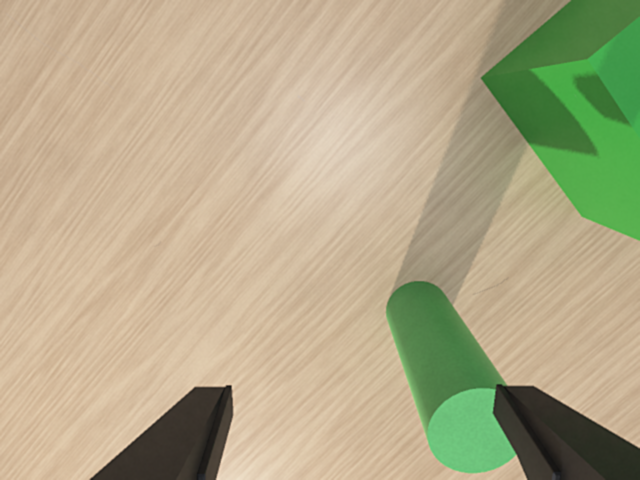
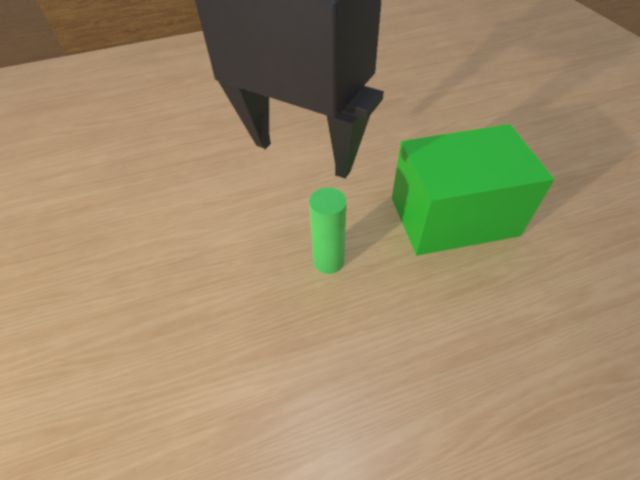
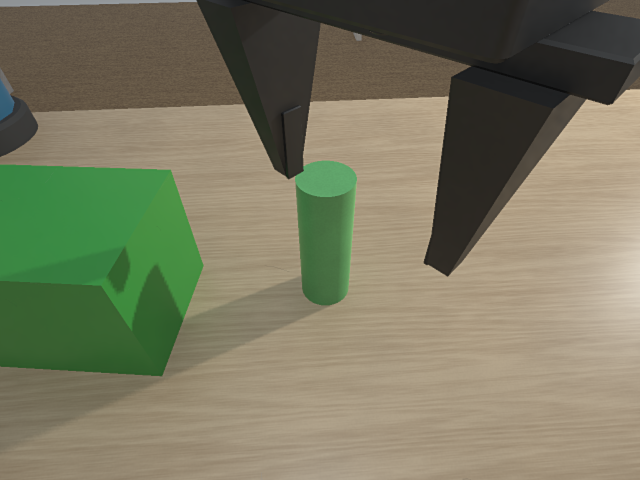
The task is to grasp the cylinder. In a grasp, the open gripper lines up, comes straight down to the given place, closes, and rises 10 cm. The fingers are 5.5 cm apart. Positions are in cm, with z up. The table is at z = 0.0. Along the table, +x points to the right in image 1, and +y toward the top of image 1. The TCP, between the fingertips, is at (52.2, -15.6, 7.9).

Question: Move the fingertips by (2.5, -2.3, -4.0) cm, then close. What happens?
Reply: It's held firmly, and lifts cleanly.

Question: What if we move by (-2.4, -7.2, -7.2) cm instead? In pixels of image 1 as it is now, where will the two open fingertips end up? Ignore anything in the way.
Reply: (214, 445) and (350, 444)

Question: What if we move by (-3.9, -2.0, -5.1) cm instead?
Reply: (145, 358) and (313, 358)

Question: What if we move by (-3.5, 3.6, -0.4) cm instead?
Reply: (48, 230) and (329, 230)
